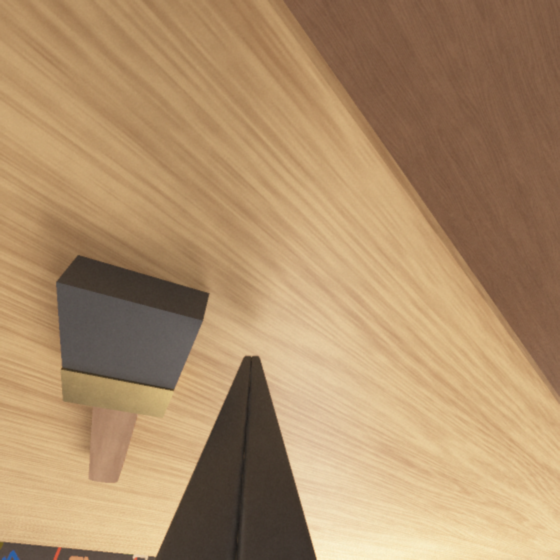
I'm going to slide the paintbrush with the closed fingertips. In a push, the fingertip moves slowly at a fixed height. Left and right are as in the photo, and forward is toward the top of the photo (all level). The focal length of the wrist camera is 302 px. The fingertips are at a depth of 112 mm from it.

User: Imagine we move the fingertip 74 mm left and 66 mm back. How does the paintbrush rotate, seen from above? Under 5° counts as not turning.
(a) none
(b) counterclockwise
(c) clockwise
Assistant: a

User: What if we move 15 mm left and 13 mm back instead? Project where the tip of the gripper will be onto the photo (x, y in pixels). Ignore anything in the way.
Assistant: [216, 376]

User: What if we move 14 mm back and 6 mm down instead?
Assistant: [255, 365]
